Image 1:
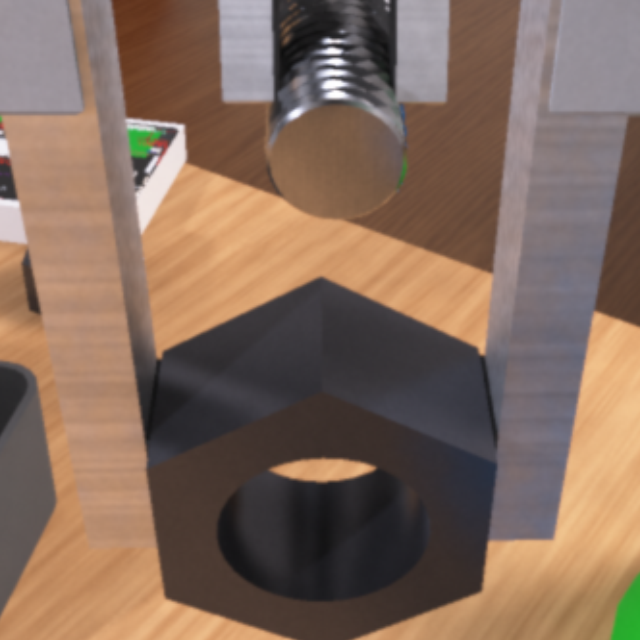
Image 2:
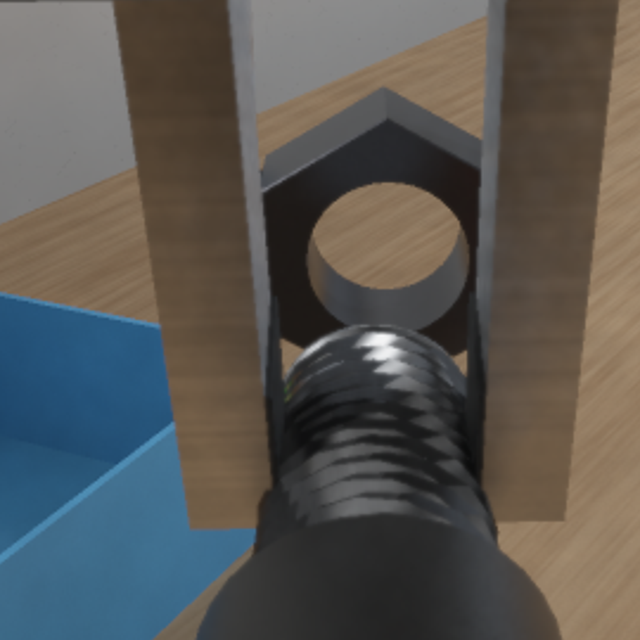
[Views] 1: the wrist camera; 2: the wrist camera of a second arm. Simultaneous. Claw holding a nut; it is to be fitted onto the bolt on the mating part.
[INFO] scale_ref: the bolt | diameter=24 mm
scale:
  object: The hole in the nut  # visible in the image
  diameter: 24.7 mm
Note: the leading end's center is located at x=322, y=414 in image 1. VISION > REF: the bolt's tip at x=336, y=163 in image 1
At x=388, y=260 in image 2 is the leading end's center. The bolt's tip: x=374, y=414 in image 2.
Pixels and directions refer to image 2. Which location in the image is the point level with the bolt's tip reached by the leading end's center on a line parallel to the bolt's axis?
x=396, y=420
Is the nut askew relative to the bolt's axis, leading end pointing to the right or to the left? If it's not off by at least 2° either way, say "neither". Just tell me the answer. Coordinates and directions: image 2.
neither
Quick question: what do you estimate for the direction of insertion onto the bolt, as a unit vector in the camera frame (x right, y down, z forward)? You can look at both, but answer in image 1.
[-0.04, -0.67, 0.74]
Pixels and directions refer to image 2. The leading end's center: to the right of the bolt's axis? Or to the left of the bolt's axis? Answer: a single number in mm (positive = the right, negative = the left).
2
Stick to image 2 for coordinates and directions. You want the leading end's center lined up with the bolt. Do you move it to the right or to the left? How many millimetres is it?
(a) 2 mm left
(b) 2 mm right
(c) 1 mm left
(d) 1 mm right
a
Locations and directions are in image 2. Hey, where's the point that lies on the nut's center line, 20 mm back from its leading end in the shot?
x=385, y=219
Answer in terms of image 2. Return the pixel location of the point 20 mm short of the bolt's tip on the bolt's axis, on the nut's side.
x=373, y=350
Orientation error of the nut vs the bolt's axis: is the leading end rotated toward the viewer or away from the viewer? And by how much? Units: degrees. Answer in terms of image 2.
away, 1°
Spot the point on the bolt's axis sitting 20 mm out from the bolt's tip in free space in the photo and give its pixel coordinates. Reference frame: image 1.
x=338, y=235
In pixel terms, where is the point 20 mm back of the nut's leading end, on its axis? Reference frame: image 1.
x=323, y=531
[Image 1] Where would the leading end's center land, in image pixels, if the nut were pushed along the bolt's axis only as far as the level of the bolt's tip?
x=321, y=167
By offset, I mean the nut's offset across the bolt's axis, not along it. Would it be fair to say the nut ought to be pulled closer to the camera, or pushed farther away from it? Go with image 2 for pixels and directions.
pulled
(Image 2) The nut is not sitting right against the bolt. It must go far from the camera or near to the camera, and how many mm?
Near to the camera, by 1 mm.
